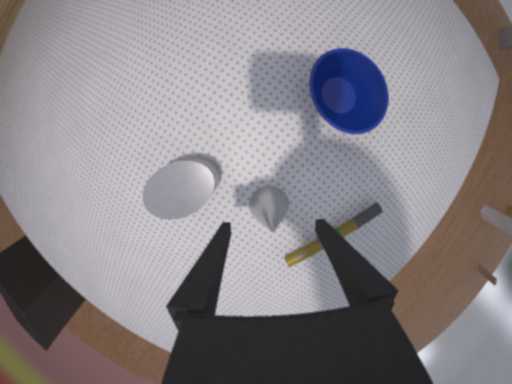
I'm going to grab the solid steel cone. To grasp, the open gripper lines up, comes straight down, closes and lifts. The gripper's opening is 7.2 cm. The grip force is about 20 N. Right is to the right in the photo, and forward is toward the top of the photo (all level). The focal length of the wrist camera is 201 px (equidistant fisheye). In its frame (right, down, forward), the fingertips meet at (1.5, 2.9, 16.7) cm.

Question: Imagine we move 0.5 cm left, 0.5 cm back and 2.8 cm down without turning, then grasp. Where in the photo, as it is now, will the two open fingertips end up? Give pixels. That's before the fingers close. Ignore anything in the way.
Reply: (229, 219) and (302, 216)

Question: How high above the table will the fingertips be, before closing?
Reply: 3.9 cm

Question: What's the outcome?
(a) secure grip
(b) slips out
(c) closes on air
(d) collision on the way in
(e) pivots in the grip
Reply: a

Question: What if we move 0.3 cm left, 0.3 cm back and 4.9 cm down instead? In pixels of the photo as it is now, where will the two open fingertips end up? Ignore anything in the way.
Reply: (233, 208) and (300, 206)

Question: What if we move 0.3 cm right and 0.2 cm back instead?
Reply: (234, 229) and (317, 226)

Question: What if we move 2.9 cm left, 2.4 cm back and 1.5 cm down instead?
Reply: (205, 241) and (279, 240)

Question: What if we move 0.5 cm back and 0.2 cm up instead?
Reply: (231, 234) and (315, 230)

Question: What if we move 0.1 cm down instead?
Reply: (231, 227) and (314, 223)

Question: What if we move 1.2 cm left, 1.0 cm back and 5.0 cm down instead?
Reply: (226, 214) and (292, 212)

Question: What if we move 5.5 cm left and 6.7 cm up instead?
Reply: (134, 270) and (247, 279)

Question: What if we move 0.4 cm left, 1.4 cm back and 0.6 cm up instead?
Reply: (226, 244) and (310, 241)
